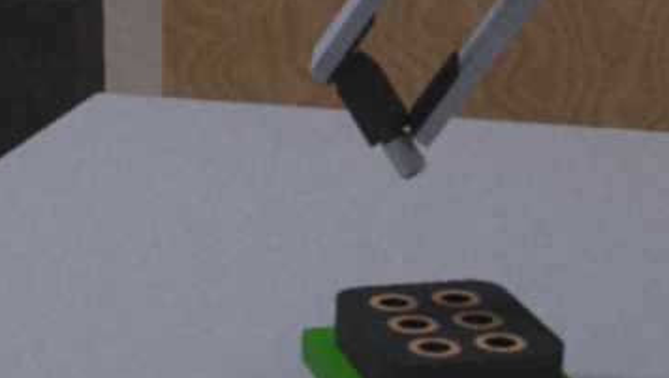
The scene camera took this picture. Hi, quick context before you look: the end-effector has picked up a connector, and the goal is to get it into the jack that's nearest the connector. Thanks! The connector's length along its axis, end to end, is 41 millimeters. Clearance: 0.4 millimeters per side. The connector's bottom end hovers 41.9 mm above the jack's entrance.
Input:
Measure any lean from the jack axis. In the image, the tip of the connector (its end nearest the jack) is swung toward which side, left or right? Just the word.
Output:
right
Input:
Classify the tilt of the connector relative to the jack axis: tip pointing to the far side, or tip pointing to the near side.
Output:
Near side
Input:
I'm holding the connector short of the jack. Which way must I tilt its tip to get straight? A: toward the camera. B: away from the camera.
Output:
B
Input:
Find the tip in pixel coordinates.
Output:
(415, 174)
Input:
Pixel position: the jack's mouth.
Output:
(393, 302)
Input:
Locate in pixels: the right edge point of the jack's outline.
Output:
(409, 303)
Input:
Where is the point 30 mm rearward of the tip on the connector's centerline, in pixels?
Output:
(364, 88)
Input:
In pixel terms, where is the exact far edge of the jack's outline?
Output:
(394, 297)
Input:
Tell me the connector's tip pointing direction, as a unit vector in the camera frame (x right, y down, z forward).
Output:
[0.52, 0.84, 0.13]
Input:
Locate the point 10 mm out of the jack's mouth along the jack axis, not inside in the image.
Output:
(395, 272)
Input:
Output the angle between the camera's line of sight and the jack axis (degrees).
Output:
71.0°
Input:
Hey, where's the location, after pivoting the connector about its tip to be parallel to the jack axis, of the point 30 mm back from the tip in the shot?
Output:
(419, 76)
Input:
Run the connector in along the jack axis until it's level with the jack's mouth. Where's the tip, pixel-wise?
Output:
(410, 305)
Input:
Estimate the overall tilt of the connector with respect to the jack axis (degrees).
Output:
34.3°
